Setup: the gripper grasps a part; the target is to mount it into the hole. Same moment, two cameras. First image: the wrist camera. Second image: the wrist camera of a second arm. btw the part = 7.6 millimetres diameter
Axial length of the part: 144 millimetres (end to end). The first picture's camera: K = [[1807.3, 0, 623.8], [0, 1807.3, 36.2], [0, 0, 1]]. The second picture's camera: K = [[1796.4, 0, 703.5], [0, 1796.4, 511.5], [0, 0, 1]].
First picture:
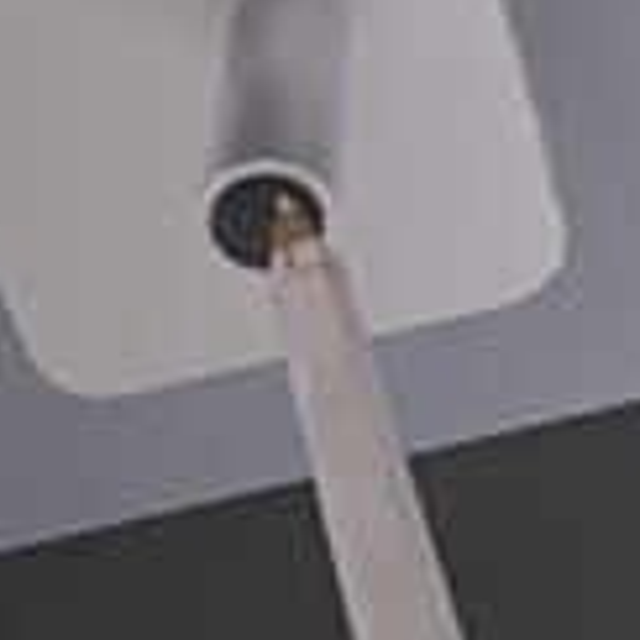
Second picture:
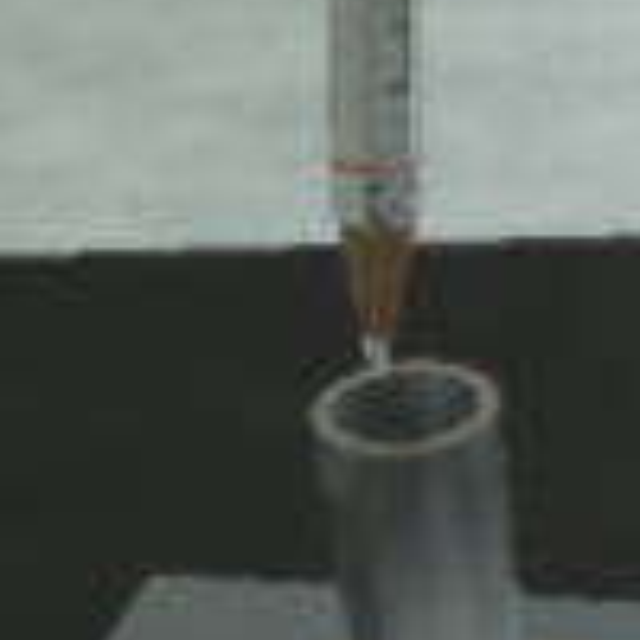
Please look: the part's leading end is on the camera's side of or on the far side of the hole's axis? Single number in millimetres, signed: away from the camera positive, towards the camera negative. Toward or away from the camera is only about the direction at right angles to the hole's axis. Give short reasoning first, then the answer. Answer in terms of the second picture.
The second picture: leading end at (378, 376), hole at (405, 406)
The first picture: leading end at (283, 200), hole at (267, 223)
Let g be the gap along the axis, d the offset away from the second picture's camera, and s the offset to the right in the second picture
s ≈ -1.9 mm
In the second picture it looks 2.8 mm out along the axis: 0.88 g + 0.48 d = 2.8
In the first picture it looks -2.5 mm out along the axis: 0.54 g - 0.56 d + 0.62 s = -2.5
Solving: g = 1.2 mm, d = 3.6 mm
Final answer: 3.6
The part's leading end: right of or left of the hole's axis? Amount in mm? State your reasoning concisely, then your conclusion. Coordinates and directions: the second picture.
Leading end at (378, 376), hole at (405, 406)
Gap along the axis ≈ 1.2 mm
Pushed straight in, it lands at (380, 388)
Its miss has a component of 22.9 px left
Scale that way ≈ 12.11 px/mm
Offset = 22.9 / 12.11 = 1.9 mm
Final answer: left, 1.9 mm
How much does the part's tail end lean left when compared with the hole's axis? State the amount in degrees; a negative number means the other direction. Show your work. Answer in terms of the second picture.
Leading end at (378, 376)
20 mm back along its center line: (375, 137)
If it were straight, that would be at (347, 150)
The difference has a component of 29.6 px right
At about 12.84 px/mm, that's 29.6 / 12.84 = 2.3 mm
Its tail end leans asin(2.3 / 20) = 7° that way, so its leading end points left
Final answer: -7
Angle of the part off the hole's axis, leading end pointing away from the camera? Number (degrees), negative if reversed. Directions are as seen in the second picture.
-10
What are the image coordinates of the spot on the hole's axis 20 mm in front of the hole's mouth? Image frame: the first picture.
(252, 335)
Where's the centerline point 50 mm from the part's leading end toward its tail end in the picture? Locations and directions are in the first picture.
(374, 519)
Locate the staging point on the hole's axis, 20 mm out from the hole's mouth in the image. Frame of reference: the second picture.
(376, 179)
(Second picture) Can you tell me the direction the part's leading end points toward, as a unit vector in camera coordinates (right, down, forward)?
[-0.06, 0.93, 0.38]
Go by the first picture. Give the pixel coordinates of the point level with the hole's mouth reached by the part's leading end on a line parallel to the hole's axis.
(284, 194)
